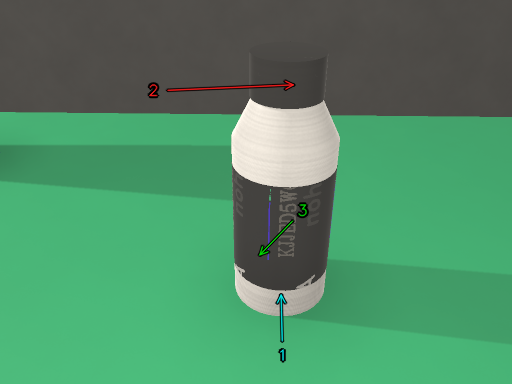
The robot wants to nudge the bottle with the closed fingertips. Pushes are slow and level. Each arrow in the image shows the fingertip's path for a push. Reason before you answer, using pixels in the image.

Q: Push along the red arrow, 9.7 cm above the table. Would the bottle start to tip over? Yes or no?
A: Center of mass: (282, 197)
Path: (167, 90) to (293, 84)
The push is 9.7 cm up, and the edge of the base is 2.1 cm past the center of mass.
Tipping takes table friction over about 0.2, and most tables have more.
Answer: Yes
